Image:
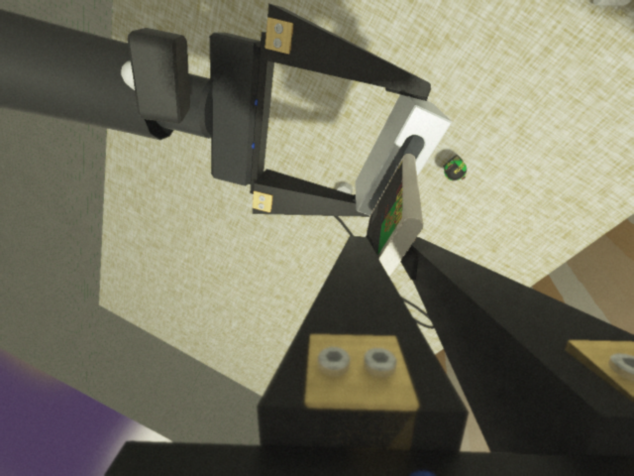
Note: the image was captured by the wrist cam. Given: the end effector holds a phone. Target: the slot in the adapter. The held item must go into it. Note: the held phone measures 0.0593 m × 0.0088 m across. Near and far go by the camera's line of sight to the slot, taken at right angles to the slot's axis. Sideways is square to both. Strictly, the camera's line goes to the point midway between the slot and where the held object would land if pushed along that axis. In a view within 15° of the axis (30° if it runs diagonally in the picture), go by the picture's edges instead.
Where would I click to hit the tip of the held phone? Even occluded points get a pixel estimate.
[390, 190]

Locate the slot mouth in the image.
[394, 176]

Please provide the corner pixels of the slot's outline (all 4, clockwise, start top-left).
[409, 131], [428, 140], [382, 214], [366, 208]

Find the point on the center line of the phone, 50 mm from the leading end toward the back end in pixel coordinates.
[388, 219]

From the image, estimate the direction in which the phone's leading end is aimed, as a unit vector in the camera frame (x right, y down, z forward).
[0.24, -0.50, 0.83]

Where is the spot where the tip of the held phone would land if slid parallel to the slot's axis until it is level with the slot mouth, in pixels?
[390, 189]

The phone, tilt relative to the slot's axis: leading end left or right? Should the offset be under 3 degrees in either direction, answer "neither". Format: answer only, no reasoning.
right

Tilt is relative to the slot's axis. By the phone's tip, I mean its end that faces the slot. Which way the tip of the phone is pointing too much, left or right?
It points too much to the right.

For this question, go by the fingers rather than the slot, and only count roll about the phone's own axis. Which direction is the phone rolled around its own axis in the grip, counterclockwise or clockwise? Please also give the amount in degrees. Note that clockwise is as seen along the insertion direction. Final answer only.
clockwise, 21 degrees

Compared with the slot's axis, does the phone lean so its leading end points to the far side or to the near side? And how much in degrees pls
far side, 8 degrees

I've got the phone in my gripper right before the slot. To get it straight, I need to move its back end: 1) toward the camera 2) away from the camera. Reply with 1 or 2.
2

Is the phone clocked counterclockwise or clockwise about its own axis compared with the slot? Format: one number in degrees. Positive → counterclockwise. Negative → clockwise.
1

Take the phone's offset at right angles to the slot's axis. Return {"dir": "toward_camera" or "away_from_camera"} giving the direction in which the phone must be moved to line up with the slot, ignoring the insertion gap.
{"dir": "toward_camera"}

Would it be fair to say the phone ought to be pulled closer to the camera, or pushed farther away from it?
pulled
